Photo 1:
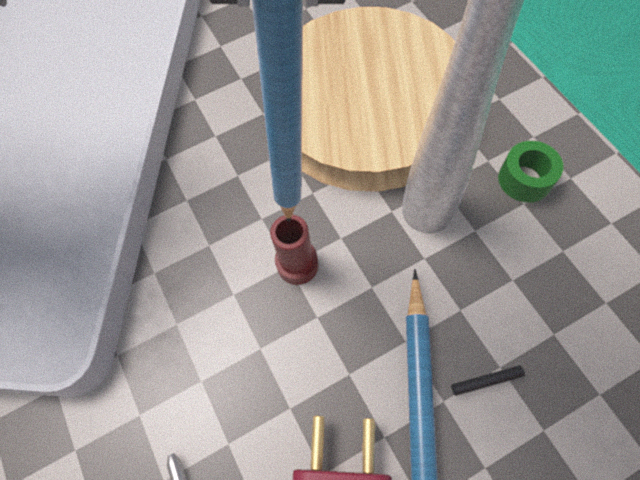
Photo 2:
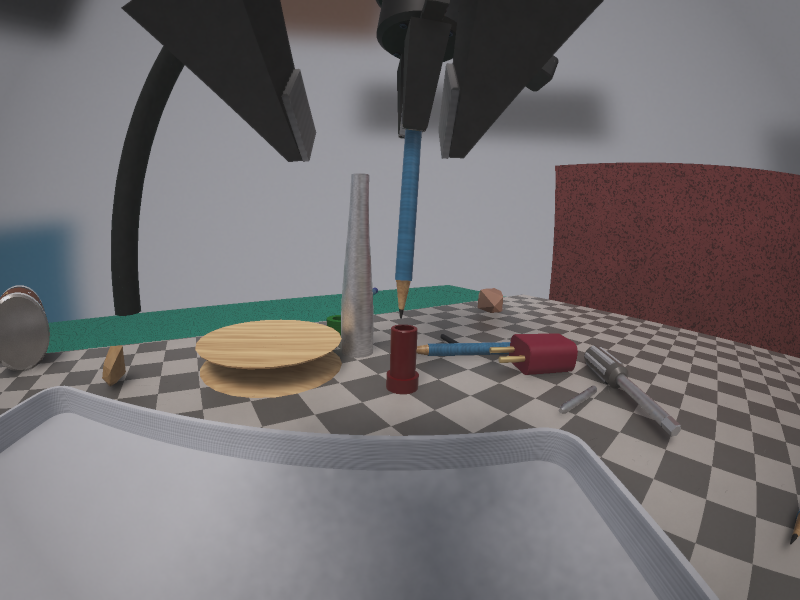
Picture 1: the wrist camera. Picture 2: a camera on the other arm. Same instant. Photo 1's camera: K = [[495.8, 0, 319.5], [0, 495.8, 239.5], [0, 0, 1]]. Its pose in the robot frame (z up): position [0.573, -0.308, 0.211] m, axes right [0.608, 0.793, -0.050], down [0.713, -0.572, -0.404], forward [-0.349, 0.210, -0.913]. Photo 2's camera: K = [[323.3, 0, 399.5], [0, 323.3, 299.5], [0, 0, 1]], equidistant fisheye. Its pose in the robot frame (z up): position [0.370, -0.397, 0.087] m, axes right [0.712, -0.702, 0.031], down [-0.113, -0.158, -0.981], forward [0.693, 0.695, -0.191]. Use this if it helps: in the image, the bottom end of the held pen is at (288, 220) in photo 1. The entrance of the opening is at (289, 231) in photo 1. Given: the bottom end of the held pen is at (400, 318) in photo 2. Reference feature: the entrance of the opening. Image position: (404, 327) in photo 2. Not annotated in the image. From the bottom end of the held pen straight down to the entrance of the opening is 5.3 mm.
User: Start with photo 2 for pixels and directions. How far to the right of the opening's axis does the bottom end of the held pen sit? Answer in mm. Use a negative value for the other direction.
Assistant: -2

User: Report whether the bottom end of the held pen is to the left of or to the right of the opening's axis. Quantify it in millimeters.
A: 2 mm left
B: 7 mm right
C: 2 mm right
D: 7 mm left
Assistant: A

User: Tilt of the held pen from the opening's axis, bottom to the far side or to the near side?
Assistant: Near side

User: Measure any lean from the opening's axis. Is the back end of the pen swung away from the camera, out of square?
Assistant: Yes

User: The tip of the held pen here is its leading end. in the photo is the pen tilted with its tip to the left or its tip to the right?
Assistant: left

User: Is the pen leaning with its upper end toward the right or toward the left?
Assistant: Its upper end is leaning toward the right.
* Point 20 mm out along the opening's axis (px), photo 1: (283, 207)
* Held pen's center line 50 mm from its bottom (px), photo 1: (285, 150)
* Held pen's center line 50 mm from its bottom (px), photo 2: (406, 228)
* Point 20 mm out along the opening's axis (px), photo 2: (405, 292)
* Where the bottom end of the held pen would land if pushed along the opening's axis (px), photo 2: (400, 327)
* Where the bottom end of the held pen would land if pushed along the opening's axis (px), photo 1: (290, 226)
